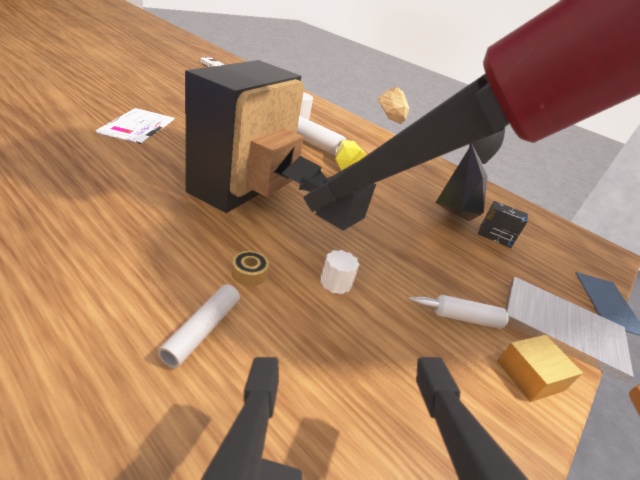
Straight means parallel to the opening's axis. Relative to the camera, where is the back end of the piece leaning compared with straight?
Toward the camera

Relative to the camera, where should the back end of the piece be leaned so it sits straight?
Away from the camera

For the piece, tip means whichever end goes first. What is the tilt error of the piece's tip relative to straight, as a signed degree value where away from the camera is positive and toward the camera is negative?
+7.0°

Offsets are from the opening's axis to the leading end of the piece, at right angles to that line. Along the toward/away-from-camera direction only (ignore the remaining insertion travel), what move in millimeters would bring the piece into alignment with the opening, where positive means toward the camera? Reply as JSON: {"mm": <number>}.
{"mm": -7}

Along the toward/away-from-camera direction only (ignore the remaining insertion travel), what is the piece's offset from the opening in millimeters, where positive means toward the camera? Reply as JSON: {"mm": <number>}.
{"mm": 7}

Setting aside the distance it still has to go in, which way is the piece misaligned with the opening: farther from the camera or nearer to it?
Nearer

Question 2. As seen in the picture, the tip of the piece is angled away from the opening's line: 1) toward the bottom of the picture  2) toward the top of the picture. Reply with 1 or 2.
2

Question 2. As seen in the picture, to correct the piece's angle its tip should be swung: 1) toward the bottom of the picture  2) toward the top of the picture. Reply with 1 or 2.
1

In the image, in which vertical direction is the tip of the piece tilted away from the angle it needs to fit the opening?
Up
